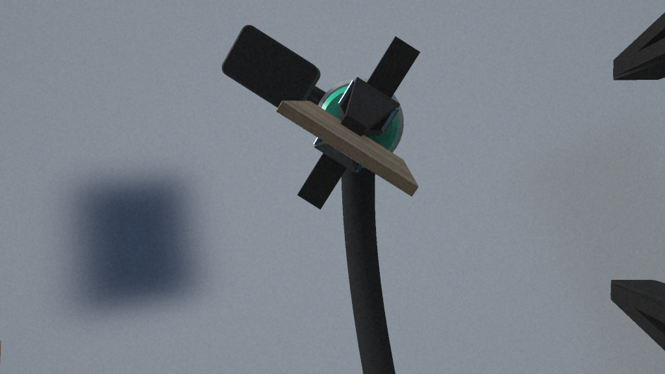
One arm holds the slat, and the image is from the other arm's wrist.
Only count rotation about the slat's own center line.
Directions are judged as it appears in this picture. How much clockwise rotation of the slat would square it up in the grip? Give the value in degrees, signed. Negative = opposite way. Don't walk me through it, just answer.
0
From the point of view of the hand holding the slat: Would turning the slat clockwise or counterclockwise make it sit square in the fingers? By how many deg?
0°
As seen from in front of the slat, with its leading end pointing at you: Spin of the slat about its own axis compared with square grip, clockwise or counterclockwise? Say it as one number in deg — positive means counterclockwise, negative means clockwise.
0
